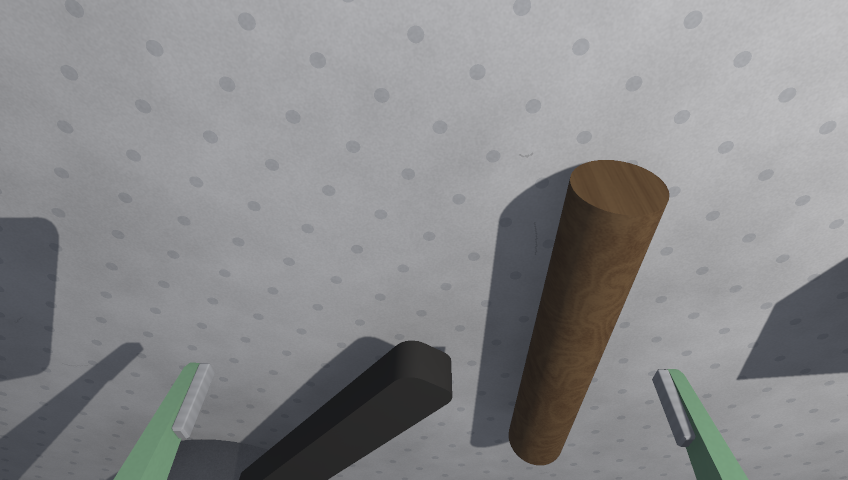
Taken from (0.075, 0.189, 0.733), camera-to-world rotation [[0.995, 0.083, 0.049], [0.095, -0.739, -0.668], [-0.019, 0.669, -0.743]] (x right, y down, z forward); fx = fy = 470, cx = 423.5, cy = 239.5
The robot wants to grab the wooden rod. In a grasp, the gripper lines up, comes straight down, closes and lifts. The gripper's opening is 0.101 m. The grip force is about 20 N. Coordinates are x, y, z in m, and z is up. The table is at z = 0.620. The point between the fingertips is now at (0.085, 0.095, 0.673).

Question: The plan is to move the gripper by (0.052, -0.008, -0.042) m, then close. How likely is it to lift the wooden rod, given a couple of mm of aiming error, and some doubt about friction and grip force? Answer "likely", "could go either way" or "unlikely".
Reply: likely

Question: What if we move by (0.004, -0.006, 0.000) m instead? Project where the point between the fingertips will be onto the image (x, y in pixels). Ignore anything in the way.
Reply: (447, 383)

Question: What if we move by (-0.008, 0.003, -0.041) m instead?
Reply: (407, 240)

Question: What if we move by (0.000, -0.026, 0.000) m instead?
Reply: (421, 423)
